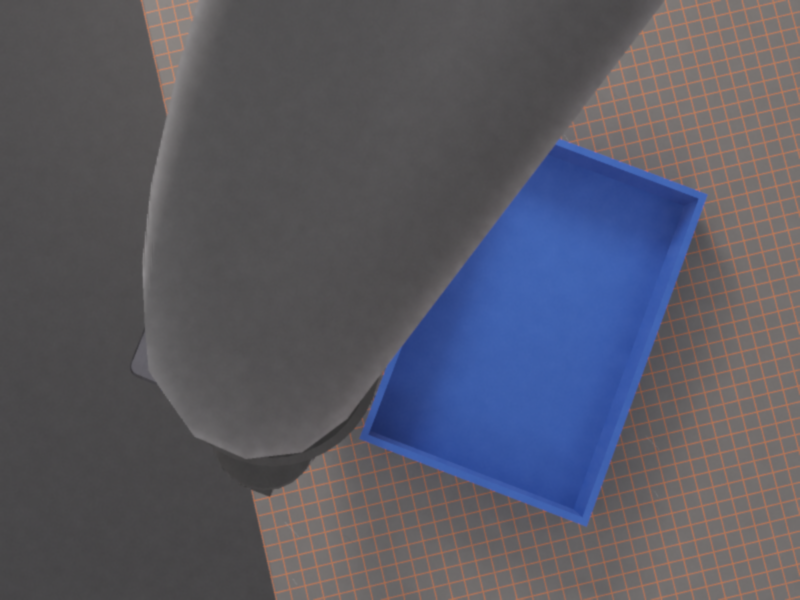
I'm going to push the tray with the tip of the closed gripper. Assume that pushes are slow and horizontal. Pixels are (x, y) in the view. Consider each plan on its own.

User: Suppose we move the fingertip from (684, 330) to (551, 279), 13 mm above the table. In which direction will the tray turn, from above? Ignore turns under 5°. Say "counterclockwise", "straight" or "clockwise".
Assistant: counterclockwise

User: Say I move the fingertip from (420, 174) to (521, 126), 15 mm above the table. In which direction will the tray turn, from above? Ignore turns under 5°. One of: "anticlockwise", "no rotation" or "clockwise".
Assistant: clockwise

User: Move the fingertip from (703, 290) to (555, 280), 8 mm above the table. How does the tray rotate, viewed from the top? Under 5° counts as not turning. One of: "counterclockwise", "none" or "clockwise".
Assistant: counterclockwise

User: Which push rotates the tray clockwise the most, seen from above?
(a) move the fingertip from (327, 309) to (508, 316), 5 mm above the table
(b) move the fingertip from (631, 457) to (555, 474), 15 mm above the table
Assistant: (b)

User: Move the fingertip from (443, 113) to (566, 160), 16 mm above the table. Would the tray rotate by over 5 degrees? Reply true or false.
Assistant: true

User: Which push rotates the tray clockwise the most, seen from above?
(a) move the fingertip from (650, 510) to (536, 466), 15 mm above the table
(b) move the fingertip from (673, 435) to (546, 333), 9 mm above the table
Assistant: (a)

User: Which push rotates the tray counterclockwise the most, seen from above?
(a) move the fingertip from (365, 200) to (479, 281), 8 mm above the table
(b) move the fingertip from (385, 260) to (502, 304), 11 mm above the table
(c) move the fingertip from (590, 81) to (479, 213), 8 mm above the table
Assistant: (c)

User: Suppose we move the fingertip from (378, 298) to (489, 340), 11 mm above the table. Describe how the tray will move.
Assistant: It slides, and turns counterclockwise by about 10° (seen from above).

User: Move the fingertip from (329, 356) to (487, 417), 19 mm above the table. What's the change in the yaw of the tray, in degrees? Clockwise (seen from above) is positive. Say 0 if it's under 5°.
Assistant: -27

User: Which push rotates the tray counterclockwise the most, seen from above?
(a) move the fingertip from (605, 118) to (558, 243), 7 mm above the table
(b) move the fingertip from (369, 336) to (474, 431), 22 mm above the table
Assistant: (b)
